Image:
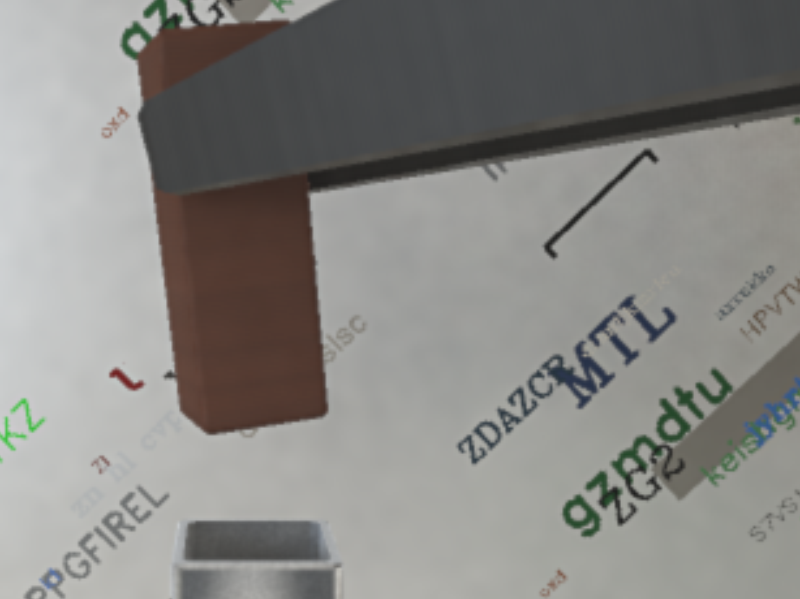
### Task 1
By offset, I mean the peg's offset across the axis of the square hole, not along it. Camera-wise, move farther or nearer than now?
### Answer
Nearer
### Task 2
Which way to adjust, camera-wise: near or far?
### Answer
Near.
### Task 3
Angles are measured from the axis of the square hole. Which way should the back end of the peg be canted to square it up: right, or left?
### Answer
It should be canted right.
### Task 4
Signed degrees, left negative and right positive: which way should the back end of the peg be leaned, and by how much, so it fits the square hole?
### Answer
+6°
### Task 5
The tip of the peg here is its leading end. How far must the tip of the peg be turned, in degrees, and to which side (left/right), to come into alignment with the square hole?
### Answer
6 degrees, left
